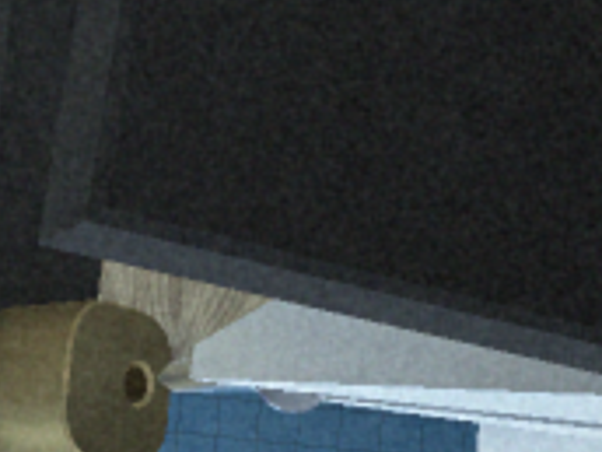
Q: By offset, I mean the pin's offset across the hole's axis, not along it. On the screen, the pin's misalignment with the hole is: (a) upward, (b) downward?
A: (a) upward
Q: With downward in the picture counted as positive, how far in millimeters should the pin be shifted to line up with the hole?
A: +1 mm
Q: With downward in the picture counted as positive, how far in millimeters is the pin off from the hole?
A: -1 mm
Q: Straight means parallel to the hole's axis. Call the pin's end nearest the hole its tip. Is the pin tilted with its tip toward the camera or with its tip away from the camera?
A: It's tilted 26° with its tip away from the camera.
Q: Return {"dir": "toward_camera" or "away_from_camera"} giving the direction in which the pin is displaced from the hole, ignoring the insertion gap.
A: {"dir": "away_from_camera"}
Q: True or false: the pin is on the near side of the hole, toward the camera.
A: False
